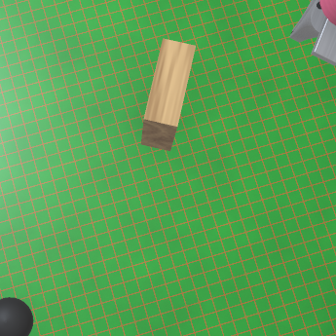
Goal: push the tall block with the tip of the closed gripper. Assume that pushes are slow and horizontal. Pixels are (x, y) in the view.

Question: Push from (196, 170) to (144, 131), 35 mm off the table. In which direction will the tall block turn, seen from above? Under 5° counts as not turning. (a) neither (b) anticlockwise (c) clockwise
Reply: c
